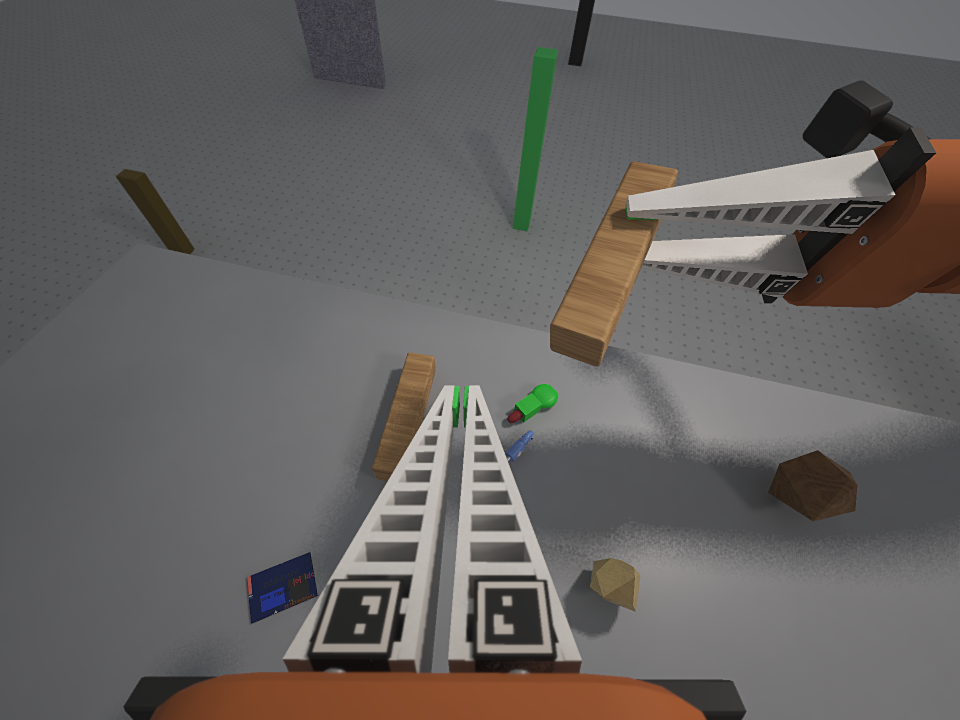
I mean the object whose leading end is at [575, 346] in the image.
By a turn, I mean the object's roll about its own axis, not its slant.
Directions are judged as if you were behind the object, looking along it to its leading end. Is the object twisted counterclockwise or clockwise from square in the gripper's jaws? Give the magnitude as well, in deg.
Clockwise, 7 degrees
